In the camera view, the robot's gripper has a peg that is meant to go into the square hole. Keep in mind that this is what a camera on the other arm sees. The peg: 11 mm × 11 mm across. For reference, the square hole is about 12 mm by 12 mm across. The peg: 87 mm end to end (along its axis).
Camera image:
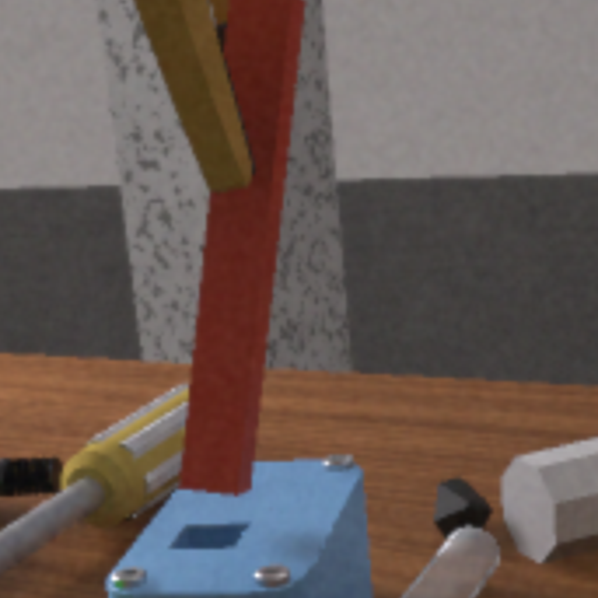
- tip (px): (215, 489)
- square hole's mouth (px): (209, 536)
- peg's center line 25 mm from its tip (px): (229, 353)
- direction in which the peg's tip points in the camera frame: [-0.09, 0.97, 0.22]
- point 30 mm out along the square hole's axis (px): (191, 380)
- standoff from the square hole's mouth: 8.5 mm
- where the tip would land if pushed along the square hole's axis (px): (220, 532)
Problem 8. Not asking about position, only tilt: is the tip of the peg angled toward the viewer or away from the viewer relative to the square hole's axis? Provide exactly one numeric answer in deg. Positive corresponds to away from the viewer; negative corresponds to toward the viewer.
-11
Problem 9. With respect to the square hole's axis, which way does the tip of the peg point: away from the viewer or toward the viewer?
toward
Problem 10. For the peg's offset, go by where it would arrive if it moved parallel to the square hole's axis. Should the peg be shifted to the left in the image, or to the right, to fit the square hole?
It should be shifted to the left.
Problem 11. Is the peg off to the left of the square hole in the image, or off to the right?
It's off to the right.
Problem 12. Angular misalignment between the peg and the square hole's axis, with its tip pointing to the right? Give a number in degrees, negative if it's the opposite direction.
-13
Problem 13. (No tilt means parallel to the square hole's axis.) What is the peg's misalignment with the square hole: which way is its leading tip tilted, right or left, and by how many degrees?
Left, 13 degrees
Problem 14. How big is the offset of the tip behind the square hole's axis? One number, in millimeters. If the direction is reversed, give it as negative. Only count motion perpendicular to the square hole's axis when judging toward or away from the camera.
1.2
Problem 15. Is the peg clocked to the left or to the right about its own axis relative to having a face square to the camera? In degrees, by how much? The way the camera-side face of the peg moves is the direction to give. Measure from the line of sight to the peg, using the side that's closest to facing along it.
Can't tell exactly from this view: somewhere between 30° left and 2° left. I'd look again from closer, or from another side.
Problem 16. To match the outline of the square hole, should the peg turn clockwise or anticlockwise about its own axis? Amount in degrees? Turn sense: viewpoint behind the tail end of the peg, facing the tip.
Can't tell exactly from this view: probably between 14° clockwise and 14° anticlockwise. I'd look again from closer, or from another side.
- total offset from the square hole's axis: 2.3 mm
